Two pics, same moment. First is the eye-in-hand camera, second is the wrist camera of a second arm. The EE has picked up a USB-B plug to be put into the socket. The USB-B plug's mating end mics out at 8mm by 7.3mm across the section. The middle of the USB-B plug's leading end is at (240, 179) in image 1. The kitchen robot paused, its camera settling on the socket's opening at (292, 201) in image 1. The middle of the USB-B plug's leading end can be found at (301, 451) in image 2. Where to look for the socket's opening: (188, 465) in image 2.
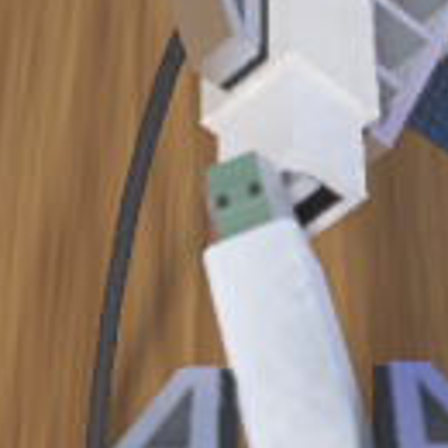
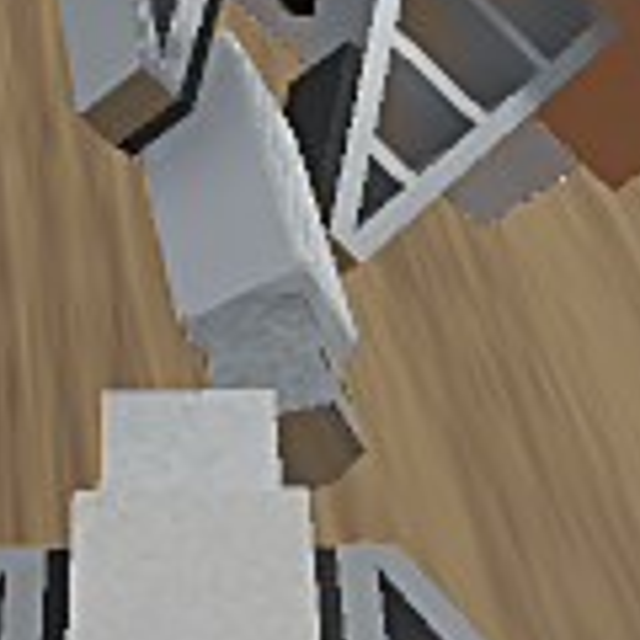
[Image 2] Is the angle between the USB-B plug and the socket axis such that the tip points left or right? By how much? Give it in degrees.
Right, 7°
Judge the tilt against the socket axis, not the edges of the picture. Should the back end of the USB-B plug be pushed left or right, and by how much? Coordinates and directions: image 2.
Right, 7°
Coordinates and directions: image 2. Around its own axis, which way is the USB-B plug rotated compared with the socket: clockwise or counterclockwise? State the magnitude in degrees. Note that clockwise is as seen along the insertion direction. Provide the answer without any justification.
Clockwise, 27°
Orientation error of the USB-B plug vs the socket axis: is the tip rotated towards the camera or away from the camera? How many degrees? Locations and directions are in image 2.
Away, 8°
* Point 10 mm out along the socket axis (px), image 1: (294, 268)
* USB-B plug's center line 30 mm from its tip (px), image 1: (299, 397)
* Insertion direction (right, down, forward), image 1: [-0.02, -0.74, 0.67]
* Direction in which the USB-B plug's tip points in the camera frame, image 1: [-0.20, -0.73, 0.65]
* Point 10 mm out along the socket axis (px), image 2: (186, 383)
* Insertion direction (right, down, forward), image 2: [0.01, 0.58, -0.81]
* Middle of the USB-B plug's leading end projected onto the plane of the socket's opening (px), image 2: (302, 467)
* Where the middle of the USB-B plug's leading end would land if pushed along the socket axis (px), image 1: (240, 167)
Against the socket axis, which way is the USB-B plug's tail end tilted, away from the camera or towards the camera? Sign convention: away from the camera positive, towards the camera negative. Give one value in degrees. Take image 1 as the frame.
0
